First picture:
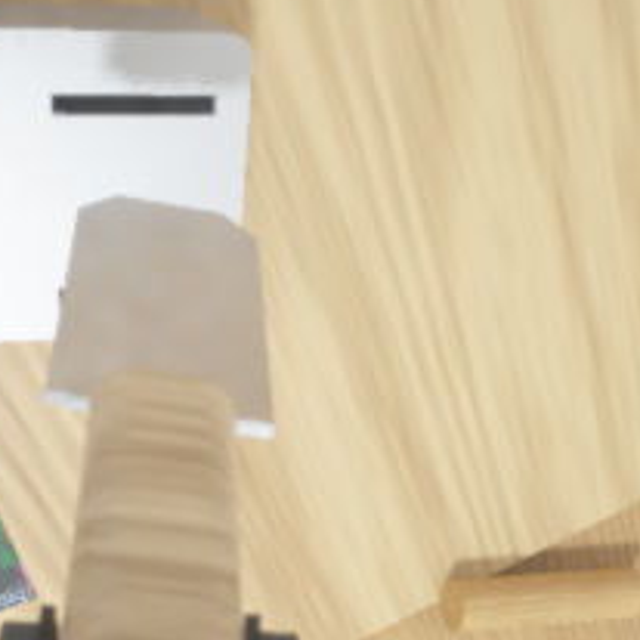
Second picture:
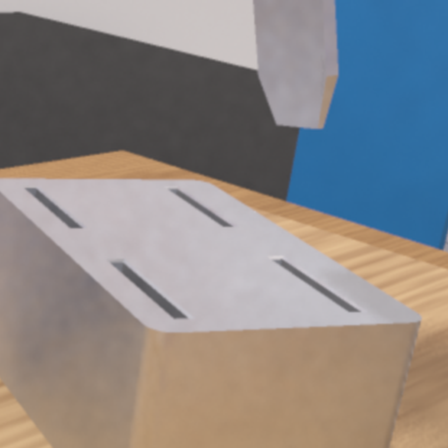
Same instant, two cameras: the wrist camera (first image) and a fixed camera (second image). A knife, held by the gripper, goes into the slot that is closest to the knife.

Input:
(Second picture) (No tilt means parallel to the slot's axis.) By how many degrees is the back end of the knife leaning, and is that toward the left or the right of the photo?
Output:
15°, toward the left.
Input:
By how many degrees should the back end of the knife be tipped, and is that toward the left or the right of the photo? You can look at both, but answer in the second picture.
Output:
15°, toward the right.
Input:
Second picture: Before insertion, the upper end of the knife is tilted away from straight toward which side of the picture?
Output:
Left
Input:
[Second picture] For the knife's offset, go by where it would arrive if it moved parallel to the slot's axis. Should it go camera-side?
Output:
No.
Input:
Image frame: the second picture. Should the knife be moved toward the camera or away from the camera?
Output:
away from the camera
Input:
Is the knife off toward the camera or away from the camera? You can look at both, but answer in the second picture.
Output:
toward the camera
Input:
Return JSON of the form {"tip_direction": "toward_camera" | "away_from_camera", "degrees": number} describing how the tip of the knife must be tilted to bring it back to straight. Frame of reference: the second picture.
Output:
{"tip_direction": "away_from_camera", "degrees": 5}
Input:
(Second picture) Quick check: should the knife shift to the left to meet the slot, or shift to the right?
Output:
It should shift to the right.
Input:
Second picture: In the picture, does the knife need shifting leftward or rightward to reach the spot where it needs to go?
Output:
It needs shifting rightward.
